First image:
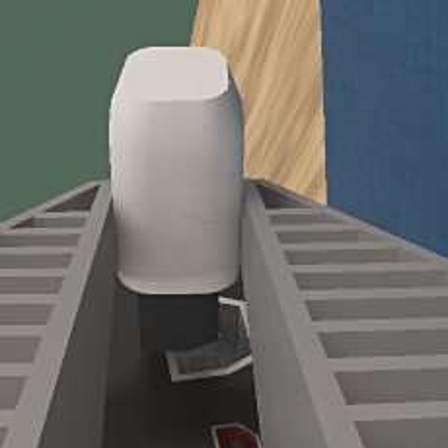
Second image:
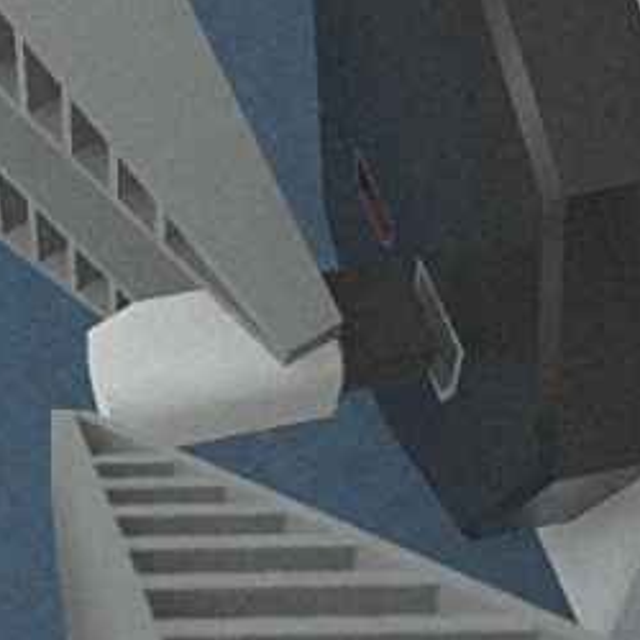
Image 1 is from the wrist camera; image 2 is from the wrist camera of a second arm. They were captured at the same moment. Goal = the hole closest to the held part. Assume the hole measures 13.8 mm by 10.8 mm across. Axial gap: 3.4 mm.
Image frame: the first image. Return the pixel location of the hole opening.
[208, 334]

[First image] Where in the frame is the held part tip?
[179, 317]

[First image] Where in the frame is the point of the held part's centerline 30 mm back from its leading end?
[176, 140]

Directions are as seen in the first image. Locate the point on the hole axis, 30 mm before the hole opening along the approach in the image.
[210, 162]

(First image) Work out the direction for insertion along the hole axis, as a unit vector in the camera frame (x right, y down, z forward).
[-0.01, 0.78, 0.62]

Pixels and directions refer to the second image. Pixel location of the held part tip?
[413, 325]

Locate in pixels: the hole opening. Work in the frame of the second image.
[434, 337]

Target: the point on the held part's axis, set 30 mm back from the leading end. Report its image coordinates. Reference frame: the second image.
[175, 371]

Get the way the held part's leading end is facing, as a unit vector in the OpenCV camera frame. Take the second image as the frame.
[0.98, -0.19, 0.05]

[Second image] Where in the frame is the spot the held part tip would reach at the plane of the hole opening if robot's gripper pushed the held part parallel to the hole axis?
[439, 319]

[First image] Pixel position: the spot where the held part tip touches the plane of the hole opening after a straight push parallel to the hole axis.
[179, 334]

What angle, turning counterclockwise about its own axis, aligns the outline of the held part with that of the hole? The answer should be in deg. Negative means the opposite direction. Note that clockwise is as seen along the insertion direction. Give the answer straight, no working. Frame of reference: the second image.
9

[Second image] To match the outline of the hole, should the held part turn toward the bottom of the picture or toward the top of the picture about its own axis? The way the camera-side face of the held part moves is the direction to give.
Up

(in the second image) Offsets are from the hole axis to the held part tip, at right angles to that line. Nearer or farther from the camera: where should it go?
farther

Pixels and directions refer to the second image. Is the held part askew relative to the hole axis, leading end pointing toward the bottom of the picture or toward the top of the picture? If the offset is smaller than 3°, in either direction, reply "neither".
neither

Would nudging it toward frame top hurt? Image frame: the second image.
Yes

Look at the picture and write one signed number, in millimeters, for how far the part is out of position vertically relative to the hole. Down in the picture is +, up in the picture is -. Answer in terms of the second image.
-2.0 mm
